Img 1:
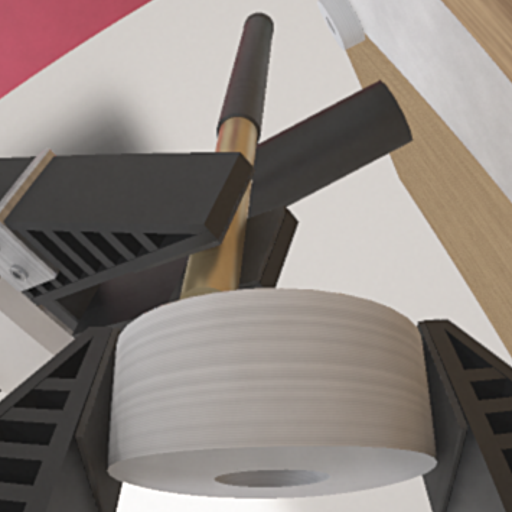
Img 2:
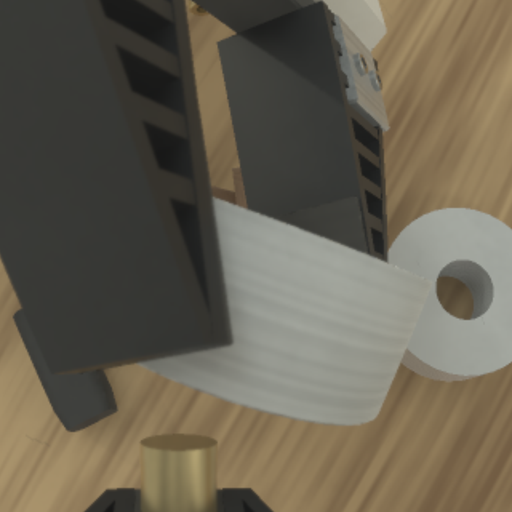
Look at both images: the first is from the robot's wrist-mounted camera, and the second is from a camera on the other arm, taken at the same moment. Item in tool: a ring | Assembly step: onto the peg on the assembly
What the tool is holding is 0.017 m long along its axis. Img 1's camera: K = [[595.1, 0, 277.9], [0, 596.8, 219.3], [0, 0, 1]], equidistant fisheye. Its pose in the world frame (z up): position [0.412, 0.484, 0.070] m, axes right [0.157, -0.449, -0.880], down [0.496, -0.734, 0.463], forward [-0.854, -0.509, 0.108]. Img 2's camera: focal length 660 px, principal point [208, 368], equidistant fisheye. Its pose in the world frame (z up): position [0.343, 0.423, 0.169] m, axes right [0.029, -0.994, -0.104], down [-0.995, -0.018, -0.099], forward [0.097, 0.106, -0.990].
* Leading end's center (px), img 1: [269, 356]
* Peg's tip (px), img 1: [207, 308]
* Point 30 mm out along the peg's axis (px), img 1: [179, 484]
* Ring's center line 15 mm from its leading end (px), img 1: [272, 464]
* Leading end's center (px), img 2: [220, 349]
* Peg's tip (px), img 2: [178, 441]
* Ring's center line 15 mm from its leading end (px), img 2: [263, 233]
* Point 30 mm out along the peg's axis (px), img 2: [179, 171]
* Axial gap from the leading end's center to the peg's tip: 9.7 mm
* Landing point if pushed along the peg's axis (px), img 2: [219, 427]
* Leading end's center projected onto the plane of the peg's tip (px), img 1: [271, 306]
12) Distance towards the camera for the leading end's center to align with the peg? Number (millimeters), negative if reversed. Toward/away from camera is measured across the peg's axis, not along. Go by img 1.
-1.8
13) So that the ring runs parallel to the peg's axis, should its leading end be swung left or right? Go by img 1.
Right
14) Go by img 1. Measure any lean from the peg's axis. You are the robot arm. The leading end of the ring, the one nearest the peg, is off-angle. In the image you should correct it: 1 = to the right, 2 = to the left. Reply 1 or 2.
1
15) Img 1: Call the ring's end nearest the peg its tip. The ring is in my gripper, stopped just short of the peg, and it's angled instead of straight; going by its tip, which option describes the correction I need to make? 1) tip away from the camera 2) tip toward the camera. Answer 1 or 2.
1
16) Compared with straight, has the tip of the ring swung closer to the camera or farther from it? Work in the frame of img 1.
closer
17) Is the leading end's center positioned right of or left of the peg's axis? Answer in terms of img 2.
Right
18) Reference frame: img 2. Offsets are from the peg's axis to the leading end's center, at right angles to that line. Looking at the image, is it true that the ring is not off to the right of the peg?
No
